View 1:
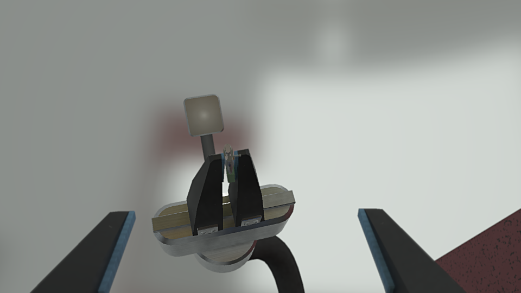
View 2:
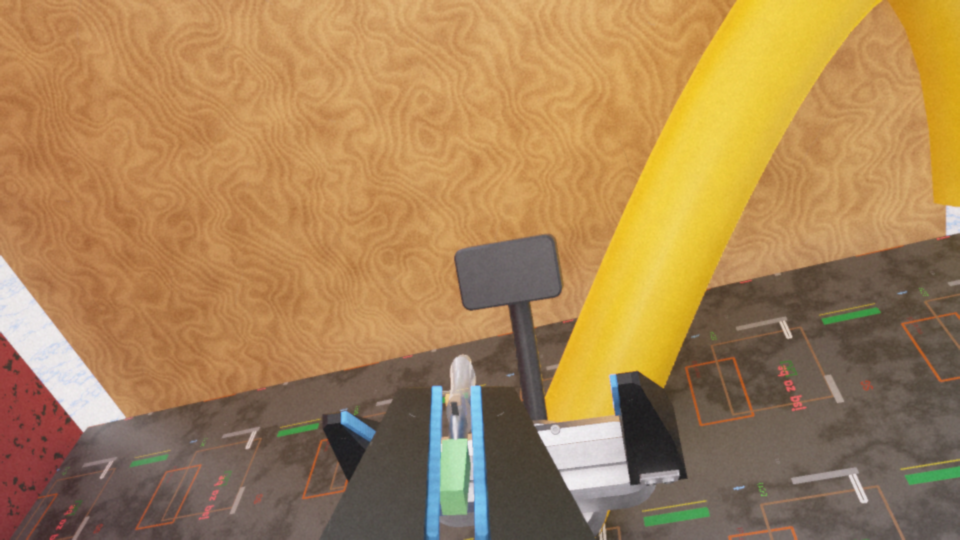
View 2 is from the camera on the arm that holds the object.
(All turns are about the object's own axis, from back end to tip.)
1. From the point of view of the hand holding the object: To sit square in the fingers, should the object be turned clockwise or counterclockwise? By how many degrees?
clockwise, 6.2°
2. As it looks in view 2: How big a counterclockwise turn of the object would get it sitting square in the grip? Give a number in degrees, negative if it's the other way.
-6.2
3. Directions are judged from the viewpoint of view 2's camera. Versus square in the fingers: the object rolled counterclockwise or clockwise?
counterclockwise
